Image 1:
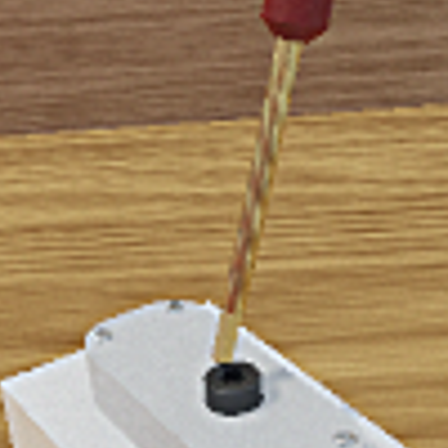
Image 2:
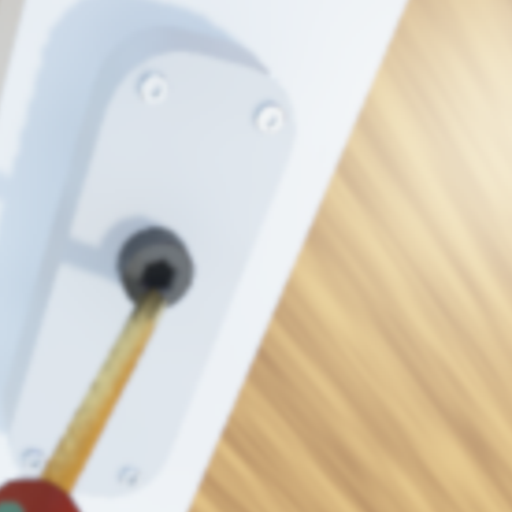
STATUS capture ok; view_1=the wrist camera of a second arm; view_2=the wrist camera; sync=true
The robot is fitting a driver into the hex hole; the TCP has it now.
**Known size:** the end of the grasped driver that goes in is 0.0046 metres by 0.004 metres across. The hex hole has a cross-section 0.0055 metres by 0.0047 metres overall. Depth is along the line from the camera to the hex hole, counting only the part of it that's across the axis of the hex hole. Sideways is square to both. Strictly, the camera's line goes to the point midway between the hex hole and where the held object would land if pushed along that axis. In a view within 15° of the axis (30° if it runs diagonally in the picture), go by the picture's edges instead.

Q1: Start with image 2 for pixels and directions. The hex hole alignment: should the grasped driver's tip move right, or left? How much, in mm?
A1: 2.1 mm right

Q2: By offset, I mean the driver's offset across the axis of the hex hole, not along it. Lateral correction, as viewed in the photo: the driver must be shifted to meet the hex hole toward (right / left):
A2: Right

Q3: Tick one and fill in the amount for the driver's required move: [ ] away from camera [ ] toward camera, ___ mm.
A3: Toward camera, 2.5 mm

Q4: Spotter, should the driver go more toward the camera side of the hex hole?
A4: Yes

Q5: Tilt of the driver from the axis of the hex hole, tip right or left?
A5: Right

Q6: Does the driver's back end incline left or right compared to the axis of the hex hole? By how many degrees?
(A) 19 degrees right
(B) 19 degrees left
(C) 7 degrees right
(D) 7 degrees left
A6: B

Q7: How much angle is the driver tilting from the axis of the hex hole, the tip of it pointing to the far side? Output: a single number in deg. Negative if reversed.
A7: 12

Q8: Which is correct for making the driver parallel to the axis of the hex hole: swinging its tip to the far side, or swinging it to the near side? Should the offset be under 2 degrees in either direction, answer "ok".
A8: Near side

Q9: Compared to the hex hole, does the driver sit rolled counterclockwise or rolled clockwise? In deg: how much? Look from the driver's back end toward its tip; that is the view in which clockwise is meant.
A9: Hard to tell from this view: somewhere between 2 degrees clockwise and 29 degrees counterclockwise. I'd look again from closer, or from another side.
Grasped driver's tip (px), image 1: x=221, y=361
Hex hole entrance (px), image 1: x=231, y=375
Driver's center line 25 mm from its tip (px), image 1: x=248, y=235
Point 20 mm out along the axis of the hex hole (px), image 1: x=222, y=283
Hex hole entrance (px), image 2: x=158, y=277
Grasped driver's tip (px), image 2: x=152, y=302
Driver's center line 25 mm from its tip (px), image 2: x=114, y=374
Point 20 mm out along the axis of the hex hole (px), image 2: x=183, y=338
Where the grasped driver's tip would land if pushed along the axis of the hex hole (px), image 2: x=151, y=298
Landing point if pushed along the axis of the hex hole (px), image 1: x=222, y=367

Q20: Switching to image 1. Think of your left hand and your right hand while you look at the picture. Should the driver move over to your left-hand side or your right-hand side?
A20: It should move over to the right-hand side.

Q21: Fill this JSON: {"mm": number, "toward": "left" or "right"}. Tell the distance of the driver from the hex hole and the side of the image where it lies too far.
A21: {"mm": 1.6, "toward": "left"}
